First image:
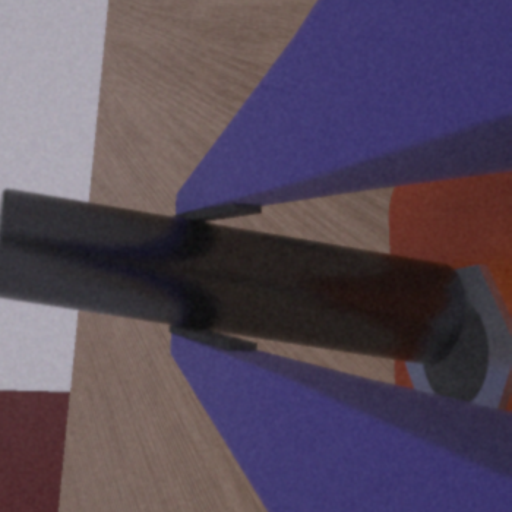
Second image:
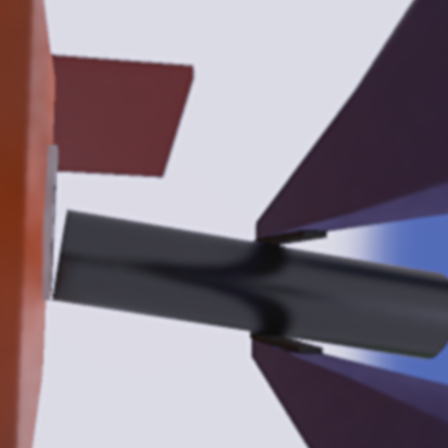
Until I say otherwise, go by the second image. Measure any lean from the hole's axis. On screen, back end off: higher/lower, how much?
Lower, 6.9°

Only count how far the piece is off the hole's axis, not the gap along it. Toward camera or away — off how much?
4.3 mm away from the camera.

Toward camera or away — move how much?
4.3 mm toward the camera.

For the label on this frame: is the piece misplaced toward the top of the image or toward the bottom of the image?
Bottom

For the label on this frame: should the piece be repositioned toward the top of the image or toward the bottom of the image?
Top
